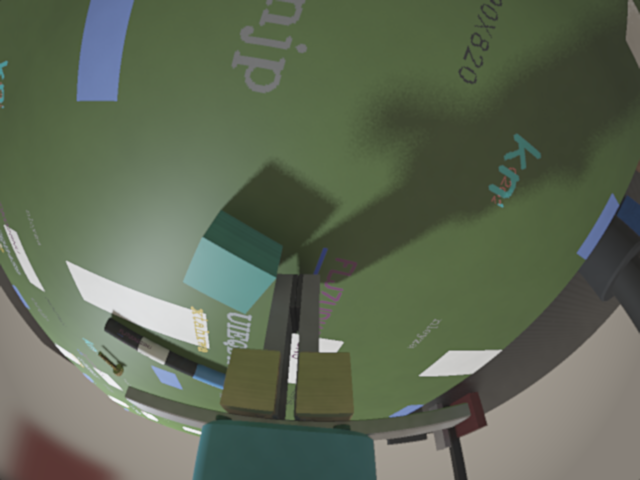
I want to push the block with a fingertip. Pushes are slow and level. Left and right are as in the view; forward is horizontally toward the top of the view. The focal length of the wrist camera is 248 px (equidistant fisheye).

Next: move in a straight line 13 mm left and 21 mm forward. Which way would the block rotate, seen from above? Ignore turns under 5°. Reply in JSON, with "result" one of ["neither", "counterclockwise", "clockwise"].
{"result": "counterclockwise"}
